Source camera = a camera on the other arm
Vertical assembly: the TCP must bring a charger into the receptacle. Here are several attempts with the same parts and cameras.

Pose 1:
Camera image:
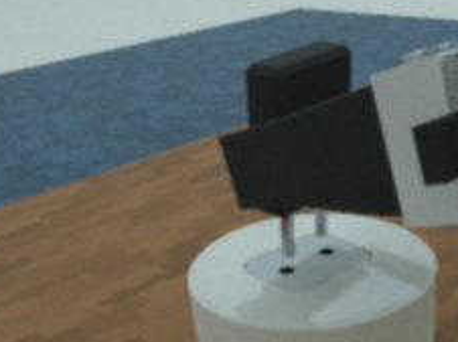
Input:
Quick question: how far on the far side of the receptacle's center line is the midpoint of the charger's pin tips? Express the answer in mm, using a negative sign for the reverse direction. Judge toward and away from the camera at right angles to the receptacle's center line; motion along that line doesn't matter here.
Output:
0.0
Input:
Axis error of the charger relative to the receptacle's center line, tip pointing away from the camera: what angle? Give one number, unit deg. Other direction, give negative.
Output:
+2
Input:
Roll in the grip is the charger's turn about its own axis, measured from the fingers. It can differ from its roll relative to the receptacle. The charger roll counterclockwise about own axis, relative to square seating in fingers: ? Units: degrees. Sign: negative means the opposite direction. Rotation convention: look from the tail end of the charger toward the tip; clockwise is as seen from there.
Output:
+11

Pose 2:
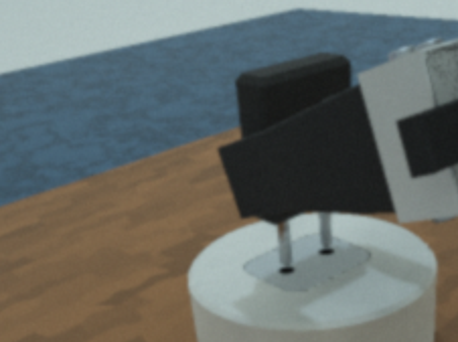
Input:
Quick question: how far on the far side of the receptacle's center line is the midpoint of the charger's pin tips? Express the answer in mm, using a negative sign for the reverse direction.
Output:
0.0
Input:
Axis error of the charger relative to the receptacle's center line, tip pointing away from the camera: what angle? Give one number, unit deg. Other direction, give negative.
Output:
0
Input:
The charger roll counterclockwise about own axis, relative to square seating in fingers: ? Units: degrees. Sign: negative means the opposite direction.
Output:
0

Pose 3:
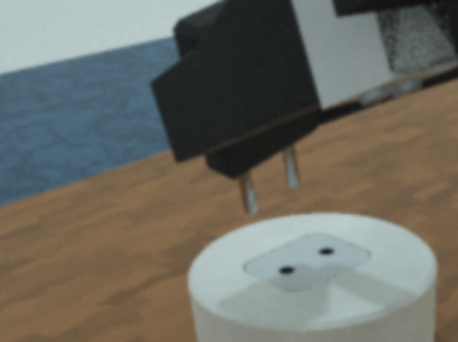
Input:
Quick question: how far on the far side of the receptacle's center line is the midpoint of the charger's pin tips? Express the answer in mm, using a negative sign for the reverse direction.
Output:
-1.4
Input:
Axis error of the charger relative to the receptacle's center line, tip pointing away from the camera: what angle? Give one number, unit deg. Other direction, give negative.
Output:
+12
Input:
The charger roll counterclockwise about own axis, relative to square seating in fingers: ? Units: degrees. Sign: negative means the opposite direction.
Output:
+1

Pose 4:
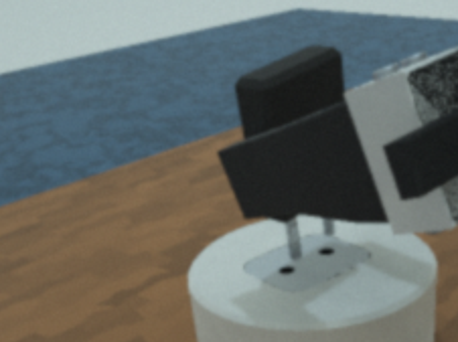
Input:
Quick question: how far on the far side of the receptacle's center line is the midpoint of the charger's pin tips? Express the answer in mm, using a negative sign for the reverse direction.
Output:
+4.3
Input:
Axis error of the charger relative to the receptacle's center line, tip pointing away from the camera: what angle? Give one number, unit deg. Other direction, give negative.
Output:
+3
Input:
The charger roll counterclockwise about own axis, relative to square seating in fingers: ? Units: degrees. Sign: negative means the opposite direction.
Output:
+8

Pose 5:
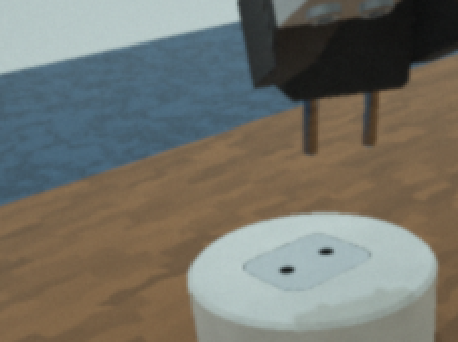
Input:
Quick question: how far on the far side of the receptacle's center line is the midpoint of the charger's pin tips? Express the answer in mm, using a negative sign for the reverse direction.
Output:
-14.6
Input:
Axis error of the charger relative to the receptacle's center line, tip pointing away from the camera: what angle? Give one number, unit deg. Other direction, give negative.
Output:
+4
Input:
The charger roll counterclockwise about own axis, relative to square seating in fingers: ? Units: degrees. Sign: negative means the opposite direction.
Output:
0

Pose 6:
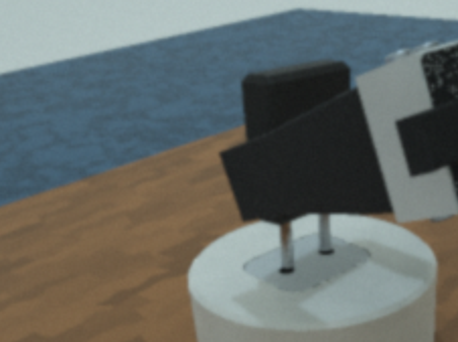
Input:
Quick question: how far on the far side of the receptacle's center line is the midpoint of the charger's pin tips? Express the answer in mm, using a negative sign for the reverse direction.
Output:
-0.1
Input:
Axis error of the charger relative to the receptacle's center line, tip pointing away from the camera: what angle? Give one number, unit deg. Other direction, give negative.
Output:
-5
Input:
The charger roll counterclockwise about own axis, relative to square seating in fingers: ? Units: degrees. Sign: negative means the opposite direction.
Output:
+5

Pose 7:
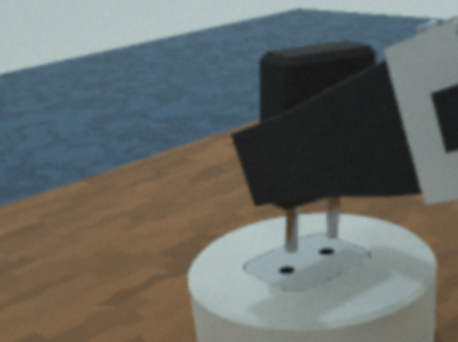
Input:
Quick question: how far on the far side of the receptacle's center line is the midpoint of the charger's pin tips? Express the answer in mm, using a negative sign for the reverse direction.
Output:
-2.1
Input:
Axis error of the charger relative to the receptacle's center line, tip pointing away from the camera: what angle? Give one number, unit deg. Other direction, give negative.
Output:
0
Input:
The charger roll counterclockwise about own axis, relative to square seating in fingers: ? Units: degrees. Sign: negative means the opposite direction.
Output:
0

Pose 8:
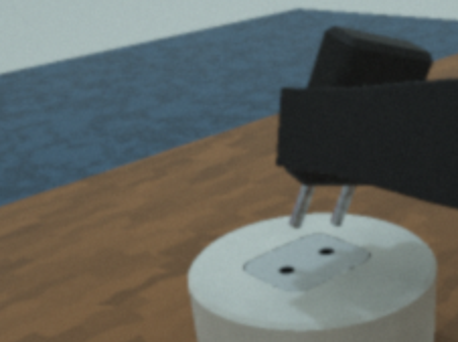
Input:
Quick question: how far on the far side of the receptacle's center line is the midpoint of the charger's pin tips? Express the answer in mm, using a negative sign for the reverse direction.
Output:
+1.9
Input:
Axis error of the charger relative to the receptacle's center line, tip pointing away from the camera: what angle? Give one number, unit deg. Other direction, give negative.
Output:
+1
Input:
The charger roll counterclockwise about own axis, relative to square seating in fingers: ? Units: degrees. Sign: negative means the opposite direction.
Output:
0
